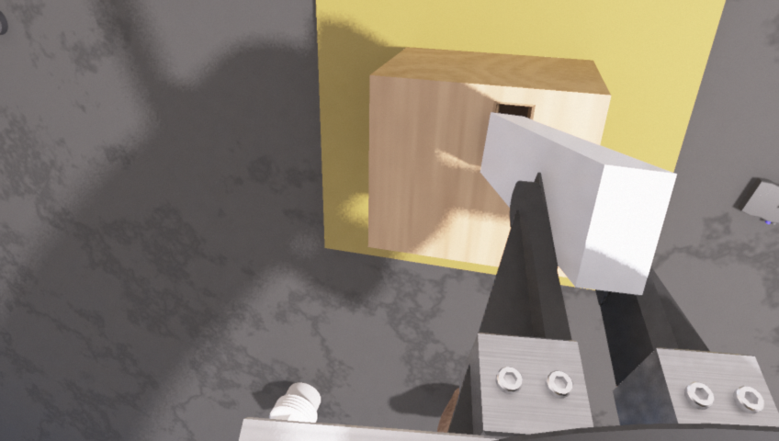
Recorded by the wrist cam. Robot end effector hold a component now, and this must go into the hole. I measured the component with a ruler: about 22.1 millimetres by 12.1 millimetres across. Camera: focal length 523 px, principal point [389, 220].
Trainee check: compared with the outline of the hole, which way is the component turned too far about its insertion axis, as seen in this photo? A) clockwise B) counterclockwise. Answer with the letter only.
A
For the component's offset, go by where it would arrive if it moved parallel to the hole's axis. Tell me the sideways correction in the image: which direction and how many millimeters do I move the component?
Right, 2.4 mm
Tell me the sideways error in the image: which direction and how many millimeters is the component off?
Left, 2.4 mm
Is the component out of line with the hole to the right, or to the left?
left
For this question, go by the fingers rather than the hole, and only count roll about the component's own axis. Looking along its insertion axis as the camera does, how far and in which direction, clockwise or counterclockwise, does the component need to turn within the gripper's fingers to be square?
It needs to turn 2° counterclockwise in the fingers.
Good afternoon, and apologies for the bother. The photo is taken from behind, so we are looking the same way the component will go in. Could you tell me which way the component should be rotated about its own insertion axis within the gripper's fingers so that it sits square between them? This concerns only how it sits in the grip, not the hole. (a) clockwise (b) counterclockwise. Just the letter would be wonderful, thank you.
b
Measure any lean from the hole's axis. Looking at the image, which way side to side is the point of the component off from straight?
Left
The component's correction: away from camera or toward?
Toward the camera.
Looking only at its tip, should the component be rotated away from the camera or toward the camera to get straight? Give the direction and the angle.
Toward the camera, 12°
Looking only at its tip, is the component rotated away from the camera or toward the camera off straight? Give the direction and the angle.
Away from the camera, 12°
